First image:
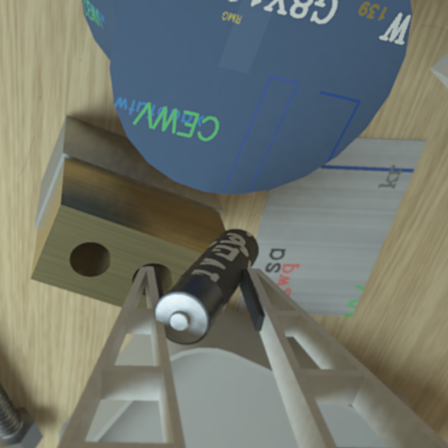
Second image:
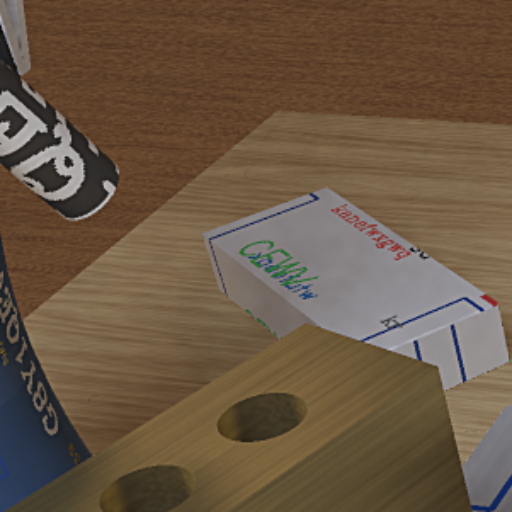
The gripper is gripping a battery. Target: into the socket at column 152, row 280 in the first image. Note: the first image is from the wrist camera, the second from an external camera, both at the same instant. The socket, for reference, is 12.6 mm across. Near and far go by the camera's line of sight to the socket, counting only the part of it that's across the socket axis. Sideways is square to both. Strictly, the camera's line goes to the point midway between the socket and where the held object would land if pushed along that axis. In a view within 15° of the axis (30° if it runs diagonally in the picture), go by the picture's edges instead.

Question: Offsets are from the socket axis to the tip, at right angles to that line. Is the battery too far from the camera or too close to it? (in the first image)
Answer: Too close to the camera, by 21.1 mm.
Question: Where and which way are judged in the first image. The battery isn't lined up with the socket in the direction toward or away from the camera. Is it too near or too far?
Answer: Too near
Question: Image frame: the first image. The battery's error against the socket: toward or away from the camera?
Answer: Toward
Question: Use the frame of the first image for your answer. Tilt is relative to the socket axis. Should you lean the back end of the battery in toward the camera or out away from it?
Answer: away
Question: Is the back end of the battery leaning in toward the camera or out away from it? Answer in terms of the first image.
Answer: toward
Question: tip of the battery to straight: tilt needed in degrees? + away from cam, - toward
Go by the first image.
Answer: -21°
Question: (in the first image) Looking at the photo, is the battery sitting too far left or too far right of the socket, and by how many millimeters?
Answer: Too far right, 23.6 mm
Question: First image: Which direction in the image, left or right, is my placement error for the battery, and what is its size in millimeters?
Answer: Right, 23.6 mm
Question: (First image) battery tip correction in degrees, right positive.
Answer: -21
